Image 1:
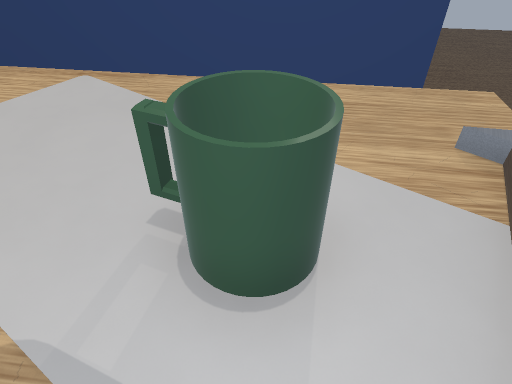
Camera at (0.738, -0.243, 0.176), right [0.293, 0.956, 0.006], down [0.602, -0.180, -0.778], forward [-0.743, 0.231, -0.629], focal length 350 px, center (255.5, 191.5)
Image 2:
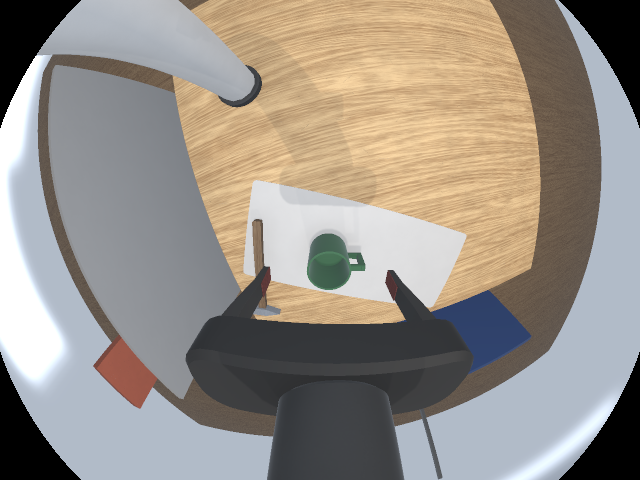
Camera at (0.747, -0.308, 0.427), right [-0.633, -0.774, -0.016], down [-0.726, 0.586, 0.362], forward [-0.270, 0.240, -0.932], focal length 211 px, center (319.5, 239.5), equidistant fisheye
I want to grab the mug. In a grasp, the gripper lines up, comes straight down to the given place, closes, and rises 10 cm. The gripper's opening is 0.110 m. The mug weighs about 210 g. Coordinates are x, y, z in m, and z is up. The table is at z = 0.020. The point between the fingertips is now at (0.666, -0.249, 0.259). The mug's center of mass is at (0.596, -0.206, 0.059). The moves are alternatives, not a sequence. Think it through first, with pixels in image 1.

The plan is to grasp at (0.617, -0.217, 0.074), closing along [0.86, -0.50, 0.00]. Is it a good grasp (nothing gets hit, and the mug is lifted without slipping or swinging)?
Open fingertips: (186, 293) and (258, 135)
Their height above the table: 0.054 m
Way in: a finger hits the mug at (249, 72).
Answer: No

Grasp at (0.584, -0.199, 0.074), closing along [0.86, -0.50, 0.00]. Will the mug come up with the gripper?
Open fingertips: (217, 219) and (269, 107)
Their height above the table: 0.054 m
Way in: clear.
The fingers overlap it by 0.036 m from their tips.
Width at the pads: 0.076 m
Once gripped, the pads press on it head-on.
Weight: about 210 g
Center of mass: (243, 189), 0.001 m horizontally from the middle of where it's gripped
The pads can hold that.
Answer: Yes.
